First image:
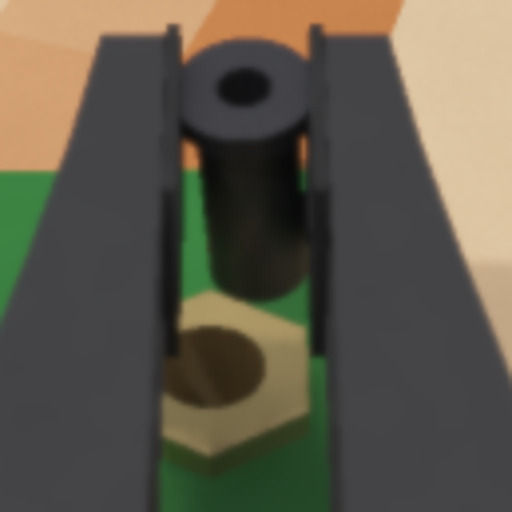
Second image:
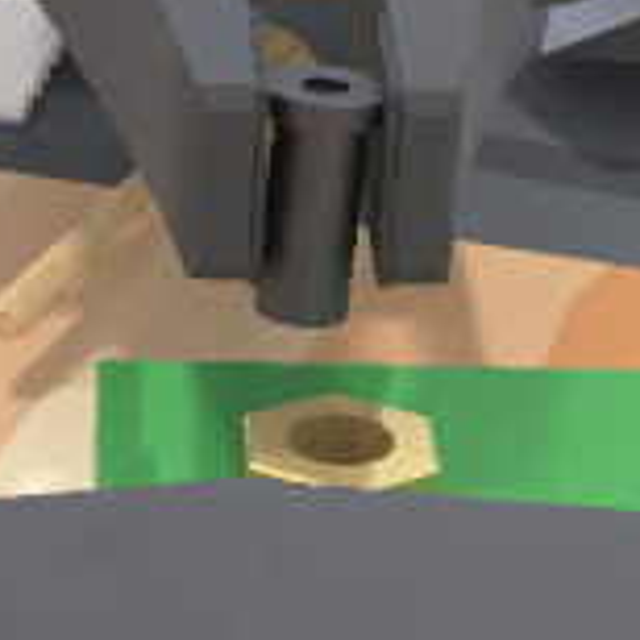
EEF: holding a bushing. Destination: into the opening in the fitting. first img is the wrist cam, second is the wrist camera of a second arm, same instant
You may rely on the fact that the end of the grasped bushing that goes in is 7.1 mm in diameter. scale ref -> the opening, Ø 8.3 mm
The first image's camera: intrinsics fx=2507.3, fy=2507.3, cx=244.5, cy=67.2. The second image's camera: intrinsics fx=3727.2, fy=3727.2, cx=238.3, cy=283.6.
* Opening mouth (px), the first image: (209, 366)
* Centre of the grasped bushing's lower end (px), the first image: (259, 265)
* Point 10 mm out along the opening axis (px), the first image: (208, 268)
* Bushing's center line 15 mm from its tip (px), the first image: (246, 115)
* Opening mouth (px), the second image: (340, 439)
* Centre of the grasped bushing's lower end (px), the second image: (300, 310)
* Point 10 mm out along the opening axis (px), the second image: (348, 320)
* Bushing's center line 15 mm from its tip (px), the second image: (322, 119)
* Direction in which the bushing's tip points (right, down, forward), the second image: [-0.10, 0.93, 0.36]
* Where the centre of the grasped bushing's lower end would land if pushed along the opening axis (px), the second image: (293, 436)
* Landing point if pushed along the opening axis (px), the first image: (258, 369)
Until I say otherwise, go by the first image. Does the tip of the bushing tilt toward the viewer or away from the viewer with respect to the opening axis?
Away
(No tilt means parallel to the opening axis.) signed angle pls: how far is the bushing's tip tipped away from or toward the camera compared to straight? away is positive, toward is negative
+4°
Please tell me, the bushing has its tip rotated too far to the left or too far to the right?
Too far to the right.
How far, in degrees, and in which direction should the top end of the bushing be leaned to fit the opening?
3° to the right
